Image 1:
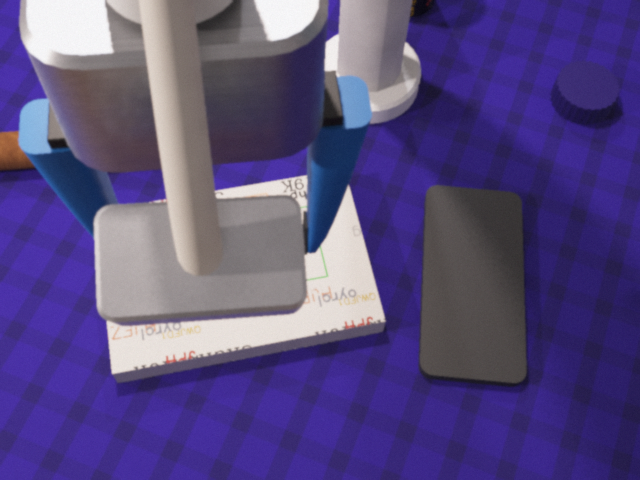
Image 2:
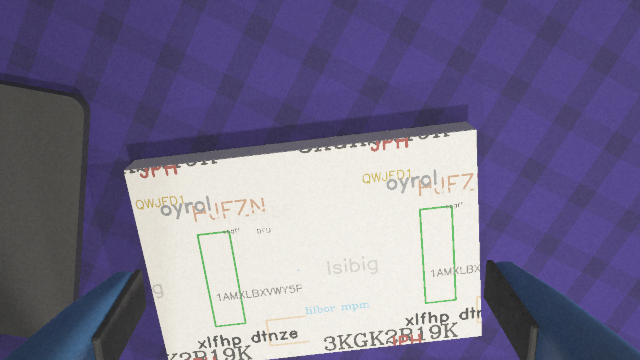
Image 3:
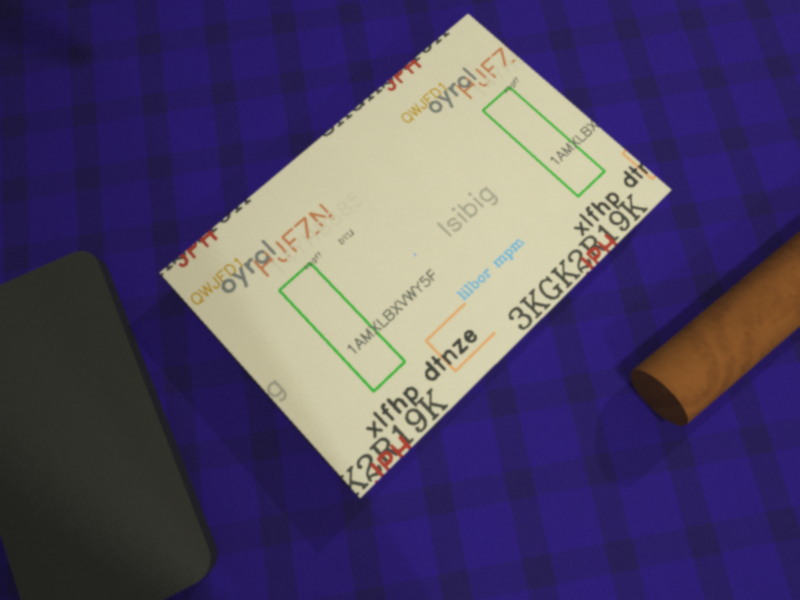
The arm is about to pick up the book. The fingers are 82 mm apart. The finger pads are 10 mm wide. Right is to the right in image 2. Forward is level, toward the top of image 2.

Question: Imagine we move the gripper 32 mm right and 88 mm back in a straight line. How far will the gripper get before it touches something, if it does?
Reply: All the way
